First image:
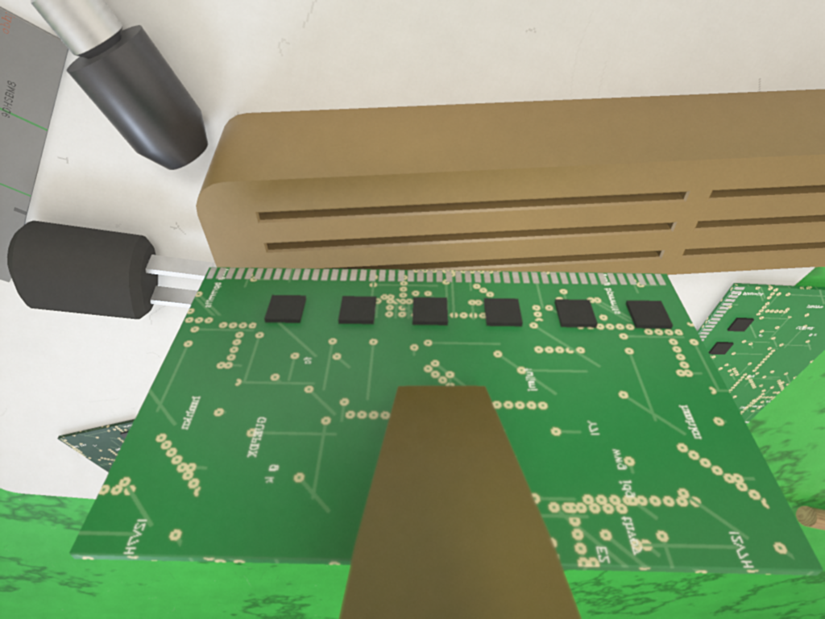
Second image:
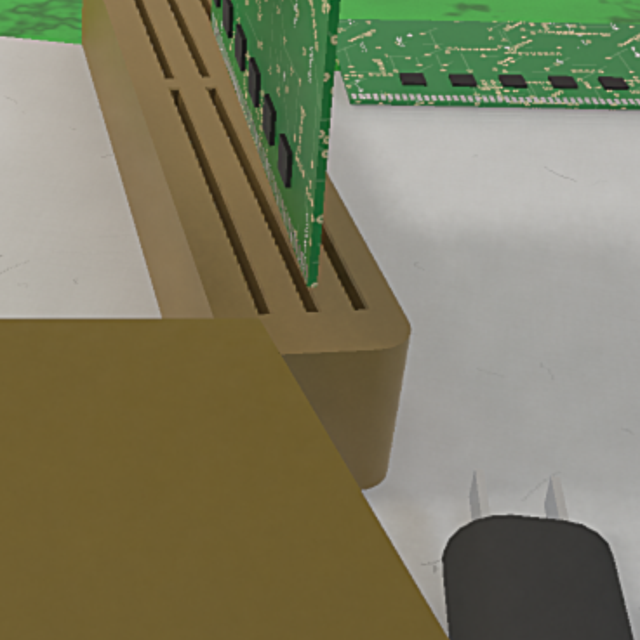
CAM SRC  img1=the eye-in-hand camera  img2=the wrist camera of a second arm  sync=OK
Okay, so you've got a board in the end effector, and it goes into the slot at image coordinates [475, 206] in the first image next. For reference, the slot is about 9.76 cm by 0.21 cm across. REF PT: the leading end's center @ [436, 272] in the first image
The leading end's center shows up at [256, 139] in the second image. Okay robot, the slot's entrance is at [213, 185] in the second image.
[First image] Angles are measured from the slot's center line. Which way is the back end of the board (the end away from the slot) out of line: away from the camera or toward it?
Toward it
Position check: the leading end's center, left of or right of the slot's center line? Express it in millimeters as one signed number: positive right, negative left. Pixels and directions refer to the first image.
-11
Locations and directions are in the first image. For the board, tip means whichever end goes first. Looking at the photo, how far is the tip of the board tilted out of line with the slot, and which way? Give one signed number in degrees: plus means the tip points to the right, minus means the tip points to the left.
4°
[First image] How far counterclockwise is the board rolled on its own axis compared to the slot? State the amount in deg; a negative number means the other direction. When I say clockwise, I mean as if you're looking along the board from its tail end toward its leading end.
-1
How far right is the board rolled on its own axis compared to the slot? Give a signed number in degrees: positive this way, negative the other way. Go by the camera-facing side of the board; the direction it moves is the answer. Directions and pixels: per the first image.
1
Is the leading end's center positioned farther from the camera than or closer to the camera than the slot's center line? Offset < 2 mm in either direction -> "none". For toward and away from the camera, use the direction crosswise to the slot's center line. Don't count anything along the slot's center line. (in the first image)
Farther
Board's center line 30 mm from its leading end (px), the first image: [438, 381]
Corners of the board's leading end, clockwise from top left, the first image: [221, 266], [654, 272], [652, 278], [223, 272]
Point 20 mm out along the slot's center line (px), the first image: [490, 265]
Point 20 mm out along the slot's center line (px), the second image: [220, 96]
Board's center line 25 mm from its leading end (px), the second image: [262, 22]
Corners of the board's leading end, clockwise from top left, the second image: [212, 31], [220, 30], [313, 278], [304, 279]
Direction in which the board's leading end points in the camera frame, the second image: [0.06, 0.78, 0.62]
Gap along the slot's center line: 15 mm
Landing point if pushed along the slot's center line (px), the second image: [250, 208]
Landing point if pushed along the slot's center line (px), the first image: [430, 228]
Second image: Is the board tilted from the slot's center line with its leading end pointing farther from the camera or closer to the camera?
Farther
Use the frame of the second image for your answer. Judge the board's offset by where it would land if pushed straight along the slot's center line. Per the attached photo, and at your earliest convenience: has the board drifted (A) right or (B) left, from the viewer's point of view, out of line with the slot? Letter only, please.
A
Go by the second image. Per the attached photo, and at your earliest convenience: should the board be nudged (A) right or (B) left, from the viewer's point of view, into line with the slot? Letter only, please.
B
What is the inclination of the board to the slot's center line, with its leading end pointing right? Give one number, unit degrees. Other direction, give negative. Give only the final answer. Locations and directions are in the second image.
2
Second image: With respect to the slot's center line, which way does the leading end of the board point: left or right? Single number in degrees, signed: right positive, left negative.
2
